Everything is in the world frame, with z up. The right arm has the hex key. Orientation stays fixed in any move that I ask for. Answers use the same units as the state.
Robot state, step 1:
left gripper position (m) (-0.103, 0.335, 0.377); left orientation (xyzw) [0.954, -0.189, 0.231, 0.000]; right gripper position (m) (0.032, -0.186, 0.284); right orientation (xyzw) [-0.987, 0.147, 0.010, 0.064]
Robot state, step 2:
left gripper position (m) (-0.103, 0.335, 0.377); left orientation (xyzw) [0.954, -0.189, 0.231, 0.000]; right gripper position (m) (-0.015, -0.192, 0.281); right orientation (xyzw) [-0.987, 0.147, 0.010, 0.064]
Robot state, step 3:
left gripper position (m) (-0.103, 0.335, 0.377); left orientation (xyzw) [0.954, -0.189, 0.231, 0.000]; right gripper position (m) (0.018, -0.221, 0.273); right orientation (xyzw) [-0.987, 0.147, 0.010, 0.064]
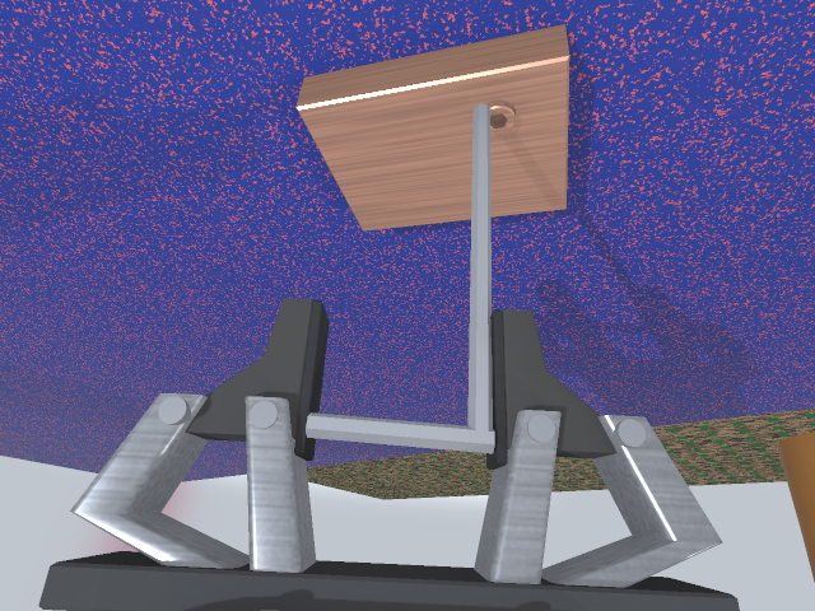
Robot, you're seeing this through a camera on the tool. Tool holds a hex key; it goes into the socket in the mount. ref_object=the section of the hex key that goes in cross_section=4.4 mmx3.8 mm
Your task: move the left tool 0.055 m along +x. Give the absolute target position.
(-0.048, 0.335, 0.377)
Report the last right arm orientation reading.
[-0.987, 0.147, 0.010, 0.064]
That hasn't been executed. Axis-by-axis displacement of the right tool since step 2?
(0.033, -0.029, -0.008)
